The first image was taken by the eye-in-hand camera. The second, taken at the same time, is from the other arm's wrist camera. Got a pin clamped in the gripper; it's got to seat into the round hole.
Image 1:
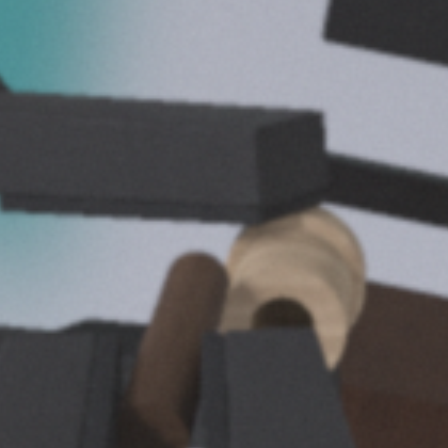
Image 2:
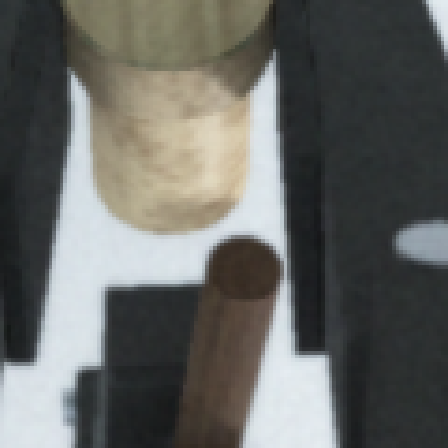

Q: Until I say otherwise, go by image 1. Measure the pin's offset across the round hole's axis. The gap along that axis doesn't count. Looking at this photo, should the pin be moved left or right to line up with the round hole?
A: It should be moved right.
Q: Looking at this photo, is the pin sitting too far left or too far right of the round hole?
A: It's sitting too far left.
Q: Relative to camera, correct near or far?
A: Far
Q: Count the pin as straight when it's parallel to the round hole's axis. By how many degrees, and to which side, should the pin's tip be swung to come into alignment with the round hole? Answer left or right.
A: 2 degrees, right
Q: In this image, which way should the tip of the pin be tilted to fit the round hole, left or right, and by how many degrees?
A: Right, 2 degrees
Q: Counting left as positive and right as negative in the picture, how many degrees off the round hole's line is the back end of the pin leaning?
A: -2°
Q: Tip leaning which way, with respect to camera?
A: Toward the camera.
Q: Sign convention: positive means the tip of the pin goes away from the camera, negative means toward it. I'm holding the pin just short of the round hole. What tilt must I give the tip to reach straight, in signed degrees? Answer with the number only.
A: 5
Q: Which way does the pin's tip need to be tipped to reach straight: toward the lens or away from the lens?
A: Away from the lens, by 5°.
